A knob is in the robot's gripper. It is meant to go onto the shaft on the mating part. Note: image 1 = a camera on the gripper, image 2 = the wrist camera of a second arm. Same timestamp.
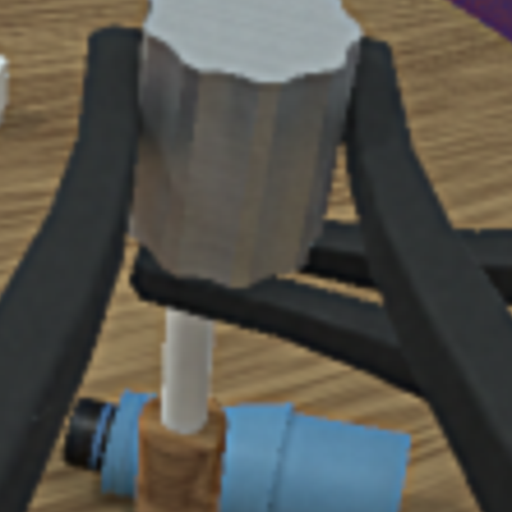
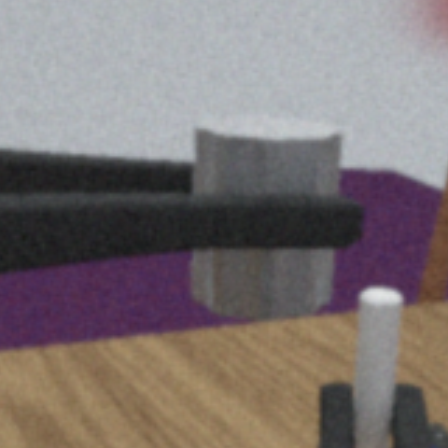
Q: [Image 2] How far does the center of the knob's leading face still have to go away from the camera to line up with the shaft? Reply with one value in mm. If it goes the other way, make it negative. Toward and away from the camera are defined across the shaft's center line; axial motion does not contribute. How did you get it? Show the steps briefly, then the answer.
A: Image 2: leading end at (261, 295), shaft at (381, 294)
Image 1: leading end at (223, 221), shaft at (205, 117)
Let g be the gap along the axis, d the offset away from image 2's camera, and s the offset to the right in image 2
s ≈ -17.0 mm
In image 2 it looks -1.4 mm out along the axis: 0.95 g + 0.31 d + 0.02 s = -1.4
In image 1 it looks 2.5 mm across the axis (right is positive): -0.99 d + 0.15 s = 2.5
Solving: g = 0.5 mm, d = -5.1 mm
Final answer: 5.1
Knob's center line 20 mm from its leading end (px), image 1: (247, 54)
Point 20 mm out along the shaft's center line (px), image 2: (390, 157)
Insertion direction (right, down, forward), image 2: [-0.05, 0.94, 0.33]
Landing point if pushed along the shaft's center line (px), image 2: (261, 299)
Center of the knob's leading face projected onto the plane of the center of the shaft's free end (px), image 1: (223, 225)
